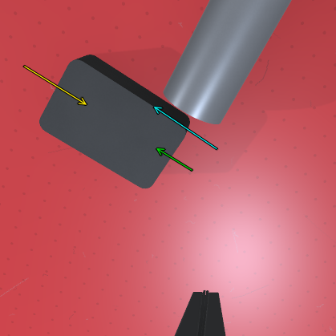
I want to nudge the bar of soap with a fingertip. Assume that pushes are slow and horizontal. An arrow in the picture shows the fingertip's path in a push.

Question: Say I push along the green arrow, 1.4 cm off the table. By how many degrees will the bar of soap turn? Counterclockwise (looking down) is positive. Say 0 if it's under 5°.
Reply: 0
